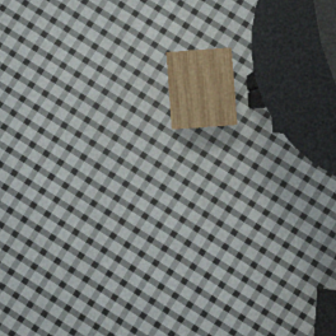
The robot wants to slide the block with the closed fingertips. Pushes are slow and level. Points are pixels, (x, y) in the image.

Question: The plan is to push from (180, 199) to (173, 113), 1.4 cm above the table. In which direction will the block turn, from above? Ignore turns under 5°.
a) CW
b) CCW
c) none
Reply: a
